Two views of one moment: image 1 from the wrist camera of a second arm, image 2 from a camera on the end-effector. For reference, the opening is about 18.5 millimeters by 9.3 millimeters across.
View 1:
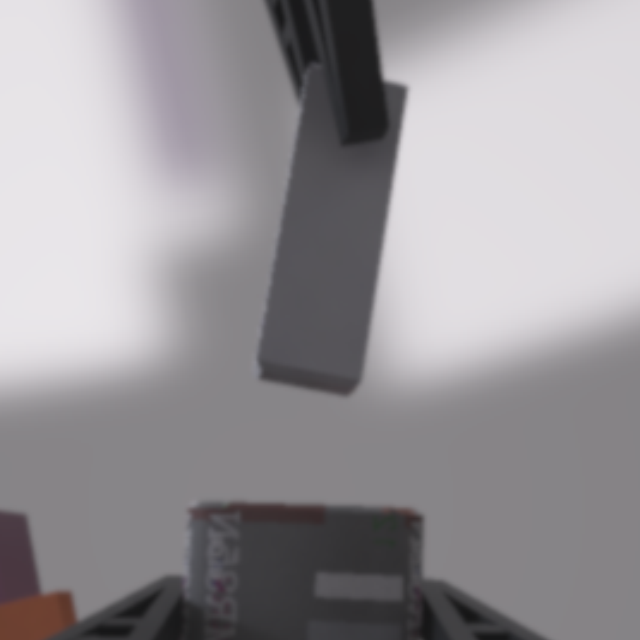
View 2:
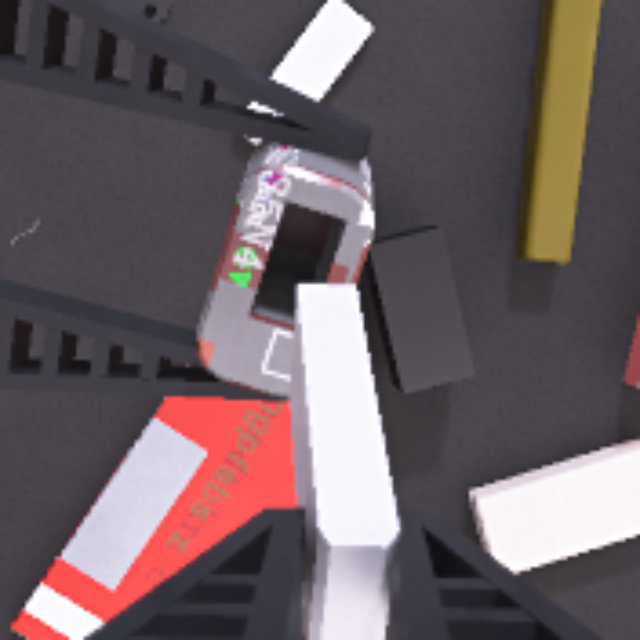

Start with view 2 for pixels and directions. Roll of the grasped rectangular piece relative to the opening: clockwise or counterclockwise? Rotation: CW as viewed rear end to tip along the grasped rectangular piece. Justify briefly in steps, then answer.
Across its tip, its midline runs from (301, 337) to (341, 338)
Matched to the opening, that would run from (302, 332) to (340, 342)
So it's rolled about 14° counterclockwise
Answer: Counterclockwise

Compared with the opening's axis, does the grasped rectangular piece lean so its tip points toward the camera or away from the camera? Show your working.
If it were straight, the grasped rectangular piece would be seen about 21° from end-on
It's seen about 29° from end-on
Its rear end leans 29 - 21 = 8° away from the camera, so its tip points toward the camera
Answer: Toward

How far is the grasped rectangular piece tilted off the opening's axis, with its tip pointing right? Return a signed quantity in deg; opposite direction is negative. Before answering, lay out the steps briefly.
Tip at (321, 337)
50 mm back along its center line: (350, 590)
If it were straight, that would be at (308, 527)
The difference has a component of 48.6 px right
At about 10.49 px/mm, that's 48.6 / 10.49 = 4.6 mm
Its rear end leans asin(4.6 / 50) = 5° that way, so its tip points left
Answer: -5

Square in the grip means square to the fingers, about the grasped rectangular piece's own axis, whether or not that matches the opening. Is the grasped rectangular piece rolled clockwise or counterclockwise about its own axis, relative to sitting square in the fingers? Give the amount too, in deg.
Clockwise, 5°
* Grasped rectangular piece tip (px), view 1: (304, 383)
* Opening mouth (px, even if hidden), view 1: (285, 506)
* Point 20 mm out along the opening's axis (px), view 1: (290, 375)
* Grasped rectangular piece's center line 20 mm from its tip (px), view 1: (324, 264)
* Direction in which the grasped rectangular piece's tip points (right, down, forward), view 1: [-0.17, 0.98, -0.14]
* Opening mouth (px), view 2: (297, 269)
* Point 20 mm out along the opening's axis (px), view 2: (290, 317)
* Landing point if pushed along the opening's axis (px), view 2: (324, 289)
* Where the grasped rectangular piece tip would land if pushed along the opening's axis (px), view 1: (300, 508)
